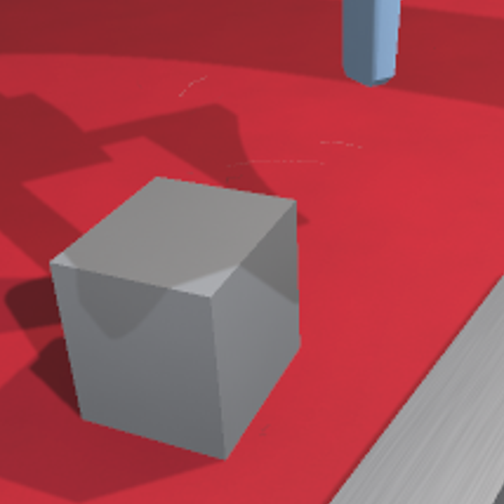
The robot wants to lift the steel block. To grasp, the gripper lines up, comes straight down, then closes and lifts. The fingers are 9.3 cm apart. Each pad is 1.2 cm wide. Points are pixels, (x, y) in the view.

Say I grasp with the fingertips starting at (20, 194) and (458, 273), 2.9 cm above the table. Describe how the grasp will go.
It's held firmly, and lifts cleanly.
